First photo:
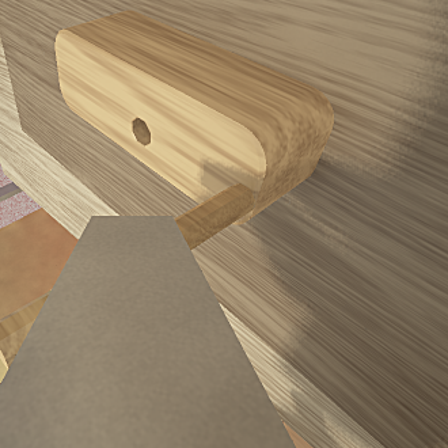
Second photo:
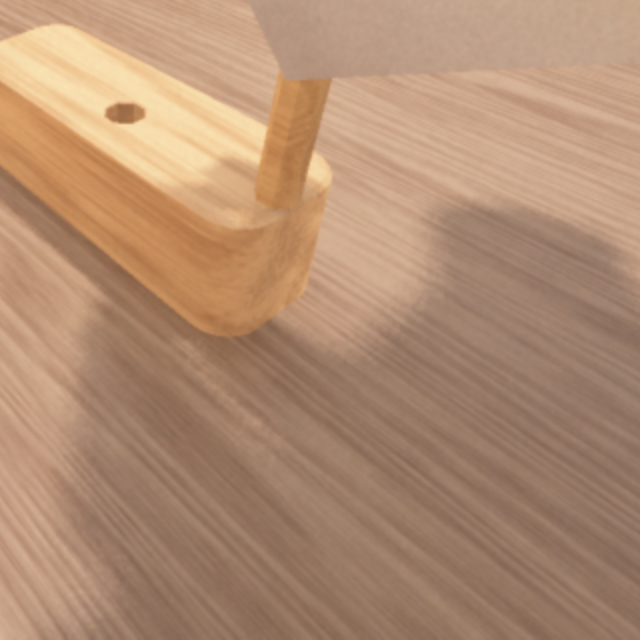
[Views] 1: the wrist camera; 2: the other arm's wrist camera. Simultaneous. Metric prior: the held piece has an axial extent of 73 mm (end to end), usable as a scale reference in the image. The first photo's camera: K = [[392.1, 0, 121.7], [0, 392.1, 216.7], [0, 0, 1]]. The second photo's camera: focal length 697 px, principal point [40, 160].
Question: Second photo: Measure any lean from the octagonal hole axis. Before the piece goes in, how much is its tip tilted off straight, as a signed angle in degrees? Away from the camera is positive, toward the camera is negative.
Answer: -3°
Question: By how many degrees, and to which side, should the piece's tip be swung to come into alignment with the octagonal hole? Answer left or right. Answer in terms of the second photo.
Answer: 3 degrees, right
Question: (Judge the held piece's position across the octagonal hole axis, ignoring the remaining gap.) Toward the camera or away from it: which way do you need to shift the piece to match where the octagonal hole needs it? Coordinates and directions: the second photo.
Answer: Away
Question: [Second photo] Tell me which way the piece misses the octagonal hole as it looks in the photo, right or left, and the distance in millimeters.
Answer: Right, 33.4 millimeters
